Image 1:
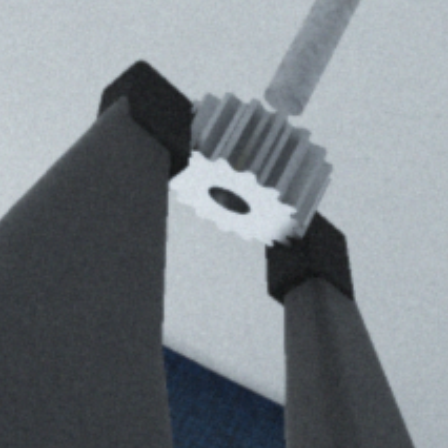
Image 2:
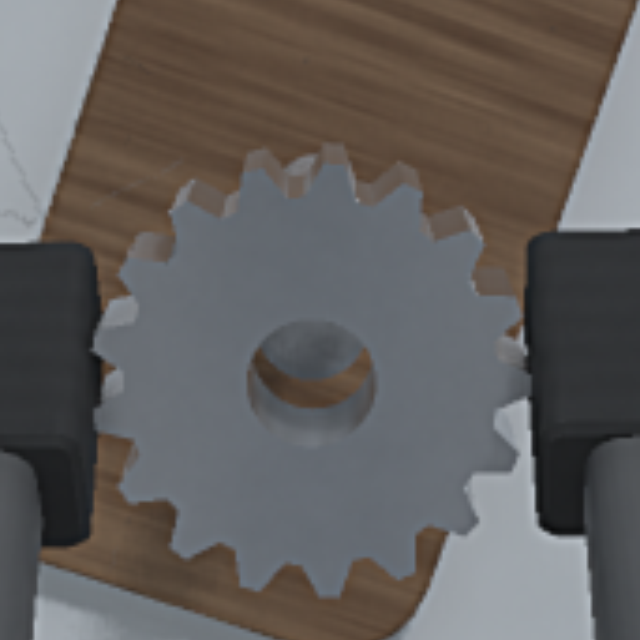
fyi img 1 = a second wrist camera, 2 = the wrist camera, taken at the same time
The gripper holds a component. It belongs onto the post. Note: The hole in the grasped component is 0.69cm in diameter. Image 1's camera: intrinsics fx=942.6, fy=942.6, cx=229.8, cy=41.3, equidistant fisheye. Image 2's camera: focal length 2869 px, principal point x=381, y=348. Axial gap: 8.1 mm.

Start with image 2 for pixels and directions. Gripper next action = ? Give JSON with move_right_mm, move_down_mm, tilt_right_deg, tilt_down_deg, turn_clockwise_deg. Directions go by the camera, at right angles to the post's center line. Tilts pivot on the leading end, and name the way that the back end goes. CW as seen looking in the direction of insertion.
{"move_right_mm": -0.1, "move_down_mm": 0.0, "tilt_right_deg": 0, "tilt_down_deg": 0, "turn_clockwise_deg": 0}
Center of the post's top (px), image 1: x=283, y=102
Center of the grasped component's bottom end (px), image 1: x=260, y=143
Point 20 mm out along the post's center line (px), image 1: x=224, y=209
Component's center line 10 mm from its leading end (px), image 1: x=230, y=198
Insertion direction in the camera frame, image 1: [0.44, -0.73, 0.52]
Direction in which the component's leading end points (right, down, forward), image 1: [0.44, -0.73, 0.52]
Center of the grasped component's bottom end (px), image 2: x=312, y=349
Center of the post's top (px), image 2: x=311, y=325
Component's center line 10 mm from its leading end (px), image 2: x=311, y=381
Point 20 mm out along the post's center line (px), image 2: x=309, y=388
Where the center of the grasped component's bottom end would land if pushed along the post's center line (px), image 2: x=313, y=325
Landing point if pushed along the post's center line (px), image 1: x=282, y=101
